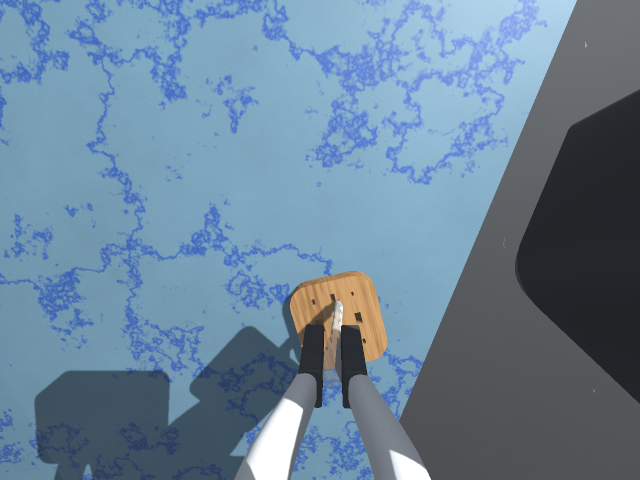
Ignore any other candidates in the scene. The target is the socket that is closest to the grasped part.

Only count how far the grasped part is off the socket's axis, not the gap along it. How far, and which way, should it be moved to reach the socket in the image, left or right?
4 mm left
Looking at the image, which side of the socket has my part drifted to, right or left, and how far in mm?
Right, 4 mm
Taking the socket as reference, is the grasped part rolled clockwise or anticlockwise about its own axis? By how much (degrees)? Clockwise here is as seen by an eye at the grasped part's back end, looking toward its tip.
Unclear from this view: somewhere between 4° clockwise and 30° anticlockwise. I'd look again from closer, or from another side.
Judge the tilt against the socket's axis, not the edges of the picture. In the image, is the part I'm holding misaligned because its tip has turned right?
Yes
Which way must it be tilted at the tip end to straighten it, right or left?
left
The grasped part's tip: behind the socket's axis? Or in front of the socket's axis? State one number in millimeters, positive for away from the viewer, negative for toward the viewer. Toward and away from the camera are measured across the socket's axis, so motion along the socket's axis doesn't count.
1
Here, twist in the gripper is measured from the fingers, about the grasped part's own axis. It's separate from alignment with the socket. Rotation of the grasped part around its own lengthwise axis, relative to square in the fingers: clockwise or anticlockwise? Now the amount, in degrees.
Hard to tell from this view: probably between 6° anticlockwise and 40° anticlockwise. I'd look again from closer, or from another side.
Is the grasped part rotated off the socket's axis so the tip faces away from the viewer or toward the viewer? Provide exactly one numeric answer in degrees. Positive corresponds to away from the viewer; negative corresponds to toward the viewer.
1
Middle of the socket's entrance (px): (332, 298)
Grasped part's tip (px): (339, 302)
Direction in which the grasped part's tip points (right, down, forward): [0.12, -0.23, 0.97]
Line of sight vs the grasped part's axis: 25°
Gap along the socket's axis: 3 mm
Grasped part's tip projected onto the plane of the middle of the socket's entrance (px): (339, 299)
